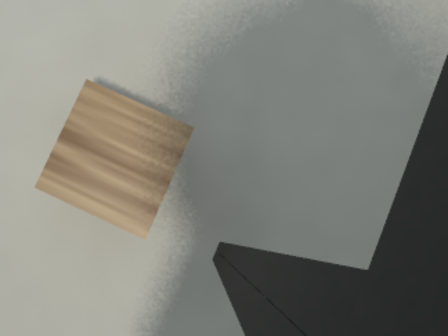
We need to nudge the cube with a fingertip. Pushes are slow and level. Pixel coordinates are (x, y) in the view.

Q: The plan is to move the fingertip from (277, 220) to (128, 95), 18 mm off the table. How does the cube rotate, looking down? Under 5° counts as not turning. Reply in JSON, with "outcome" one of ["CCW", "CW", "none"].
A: {"outcome": "CCW"}
